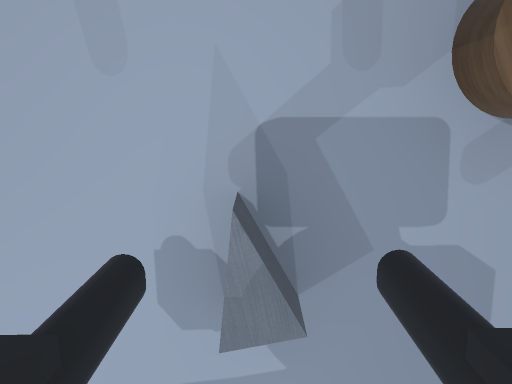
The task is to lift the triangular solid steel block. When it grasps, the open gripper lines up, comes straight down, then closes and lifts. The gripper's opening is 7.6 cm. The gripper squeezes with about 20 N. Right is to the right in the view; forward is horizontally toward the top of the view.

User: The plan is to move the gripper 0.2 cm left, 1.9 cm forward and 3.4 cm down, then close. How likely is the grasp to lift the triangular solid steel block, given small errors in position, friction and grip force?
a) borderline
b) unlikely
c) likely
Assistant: c

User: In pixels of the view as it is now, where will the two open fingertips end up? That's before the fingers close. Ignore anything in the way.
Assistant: (161, 200) and (348, 197)

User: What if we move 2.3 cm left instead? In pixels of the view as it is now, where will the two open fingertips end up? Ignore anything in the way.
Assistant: (76, 277) and (305, 274)

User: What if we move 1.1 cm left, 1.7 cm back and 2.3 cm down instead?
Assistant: (137, 296) and (328, 293)

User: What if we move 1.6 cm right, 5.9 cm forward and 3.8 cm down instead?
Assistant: (204, 99) and (395, 96)
